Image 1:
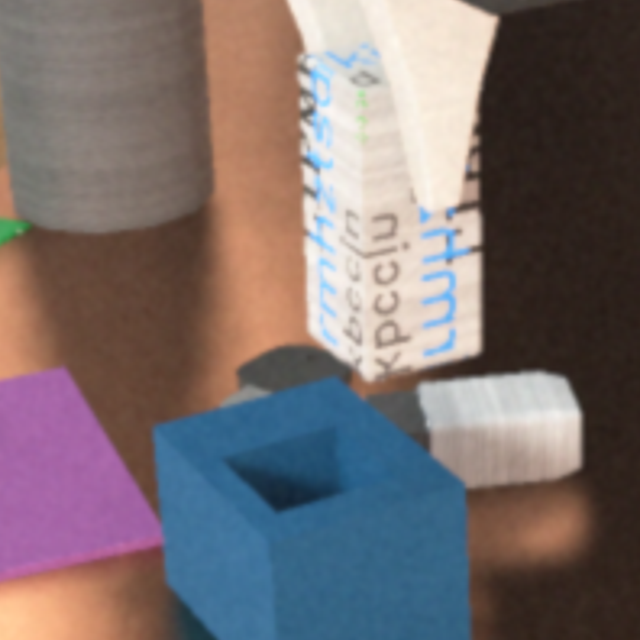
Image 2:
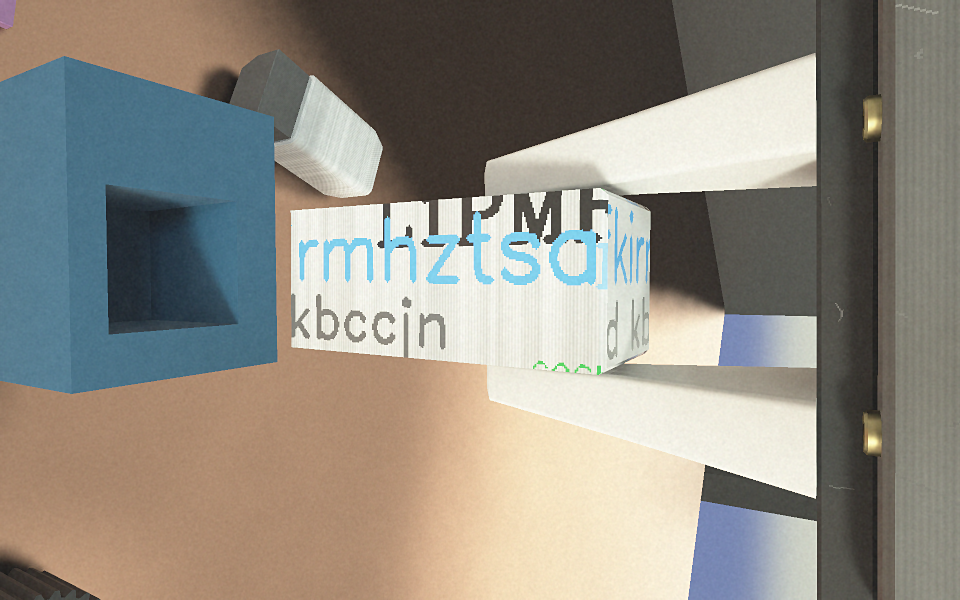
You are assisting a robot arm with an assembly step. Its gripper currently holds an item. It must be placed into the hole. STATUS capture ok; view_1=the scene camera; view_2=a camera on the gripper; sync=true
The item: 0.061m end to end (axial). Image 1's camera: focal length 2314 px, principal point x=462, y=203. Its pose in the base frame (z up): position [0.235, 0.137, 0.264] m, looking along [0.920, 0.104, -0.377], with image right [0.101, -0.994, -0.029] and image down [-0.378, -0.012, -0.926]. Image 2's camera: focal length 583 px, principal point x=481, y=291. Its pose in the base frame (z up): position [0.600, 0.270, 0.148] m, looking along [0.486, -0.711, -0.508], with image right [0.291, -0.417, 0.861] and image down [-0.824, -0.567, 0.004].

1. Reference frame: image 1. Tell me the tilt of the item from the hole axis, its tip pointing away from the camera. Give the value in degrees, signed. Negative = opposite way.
0
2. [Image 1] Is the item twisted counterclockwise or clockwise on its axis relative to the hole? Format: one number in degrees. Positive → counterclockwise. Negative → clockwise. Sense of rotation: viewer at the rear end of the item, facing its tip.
0
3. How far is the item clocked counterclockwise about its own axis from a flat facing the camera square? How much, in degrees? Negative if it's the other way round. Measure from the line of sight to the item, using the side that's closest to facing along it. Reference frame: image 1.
28
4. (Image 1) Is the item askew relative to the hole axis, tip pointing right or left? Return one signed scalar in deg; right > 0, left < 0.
-1
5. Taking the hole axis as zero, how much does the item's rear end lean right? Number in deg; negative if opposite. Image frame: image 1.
1
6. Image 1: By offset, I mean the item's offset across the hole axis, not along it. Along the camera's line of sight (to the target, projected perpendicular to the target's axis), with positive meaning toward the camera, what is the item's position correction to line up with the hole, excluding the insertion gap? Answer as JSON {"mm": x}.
{"mm": 5}
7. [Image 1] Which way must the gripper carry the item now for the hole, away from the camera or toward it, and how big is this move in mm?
Toward the camera, 5 mm.
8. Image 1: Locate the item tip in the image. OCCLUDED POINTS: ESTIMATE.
x=393, y=346
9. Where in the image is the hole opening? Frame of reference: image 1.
x=307, y=467
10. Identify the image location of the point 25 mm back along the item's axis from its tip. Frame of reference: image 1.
x=391, y=232
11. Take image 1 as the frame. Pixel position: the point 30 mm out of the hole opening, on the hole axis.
x=299, y=333
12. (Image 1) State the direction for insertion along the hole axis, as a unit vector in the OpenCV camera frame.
[0.03, 0.93, 0.38]
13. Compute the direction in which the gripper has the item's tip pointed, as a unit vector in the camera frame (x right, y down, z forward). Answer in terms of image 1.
[0.01, 0.92, 0.38]
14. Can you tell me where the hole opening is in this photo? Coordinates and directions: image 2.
x=178, y=261
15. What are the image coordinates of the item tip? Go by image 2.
x=336, y=278
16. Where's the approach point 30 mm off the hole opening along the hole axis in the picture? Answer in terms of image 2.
x=283, y=257
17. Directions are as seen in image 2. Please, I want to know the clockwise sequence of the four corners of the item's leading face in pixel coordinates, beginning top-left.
x=291, y=215, x=373, y=225, x=373, y=331, x=291, y=341
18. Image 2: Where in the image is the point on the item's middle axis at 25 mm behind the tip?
x=437, y=279
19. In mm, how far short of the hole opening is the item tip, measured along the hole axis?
24 mm
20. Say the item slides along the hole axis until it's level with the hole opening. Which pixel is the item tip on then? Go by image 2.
x=259, y=279
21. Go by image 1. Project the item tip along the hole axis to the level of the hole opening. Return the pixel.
x=398, y=450
